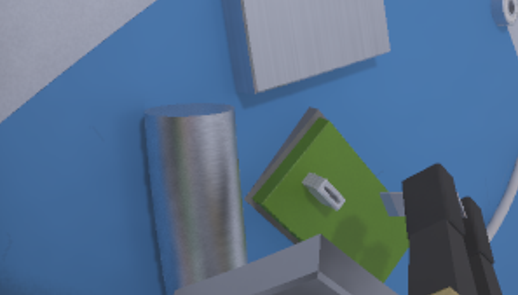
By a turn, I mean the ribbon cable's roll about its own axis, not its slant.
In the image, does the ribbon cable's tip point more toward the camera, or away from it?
away

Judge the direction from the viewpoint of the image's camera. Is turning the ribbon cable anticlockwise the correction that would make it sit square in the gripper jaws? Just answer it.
yes
